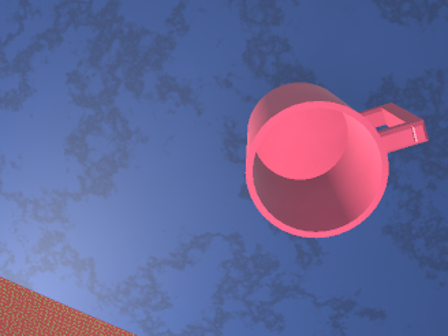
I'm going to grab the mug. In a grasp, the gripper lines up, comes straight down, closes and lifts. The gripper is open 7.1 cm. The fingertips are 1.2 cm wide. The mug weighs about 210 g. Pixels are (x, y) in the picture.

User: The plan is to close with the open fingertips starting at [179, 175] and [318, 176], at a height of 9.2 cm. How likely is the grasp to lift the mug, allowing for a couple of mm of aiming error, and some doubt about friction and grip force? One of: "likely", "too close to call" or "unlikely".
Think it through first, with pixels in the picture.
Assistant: Way in: clear.
The fingers overlap it by 0.4 cm from their tips.
Width at the pads: 0.4 cm
Once gripped, the pads press on it head-on.
Weight: about 210 g
Center of mass: [316, 144], 4.1 cm horizontally from the middle of where it's gripped
The pads can hold that.
Answer: likely
